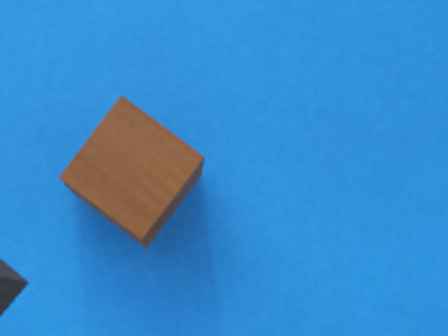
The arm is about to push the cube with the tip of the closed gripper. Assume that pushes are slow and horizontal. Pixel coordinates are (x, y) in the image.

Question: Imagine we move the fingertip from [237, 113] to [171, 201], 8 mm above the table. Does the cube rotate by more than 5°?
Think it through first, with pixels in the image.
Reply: In the image, it goes mostly down.
The center of mass is at [134, 176].
The push's line passes right of the center of mass.
Pushing down, right of the center of mass, turns it clockwise.
Answer: Yes.
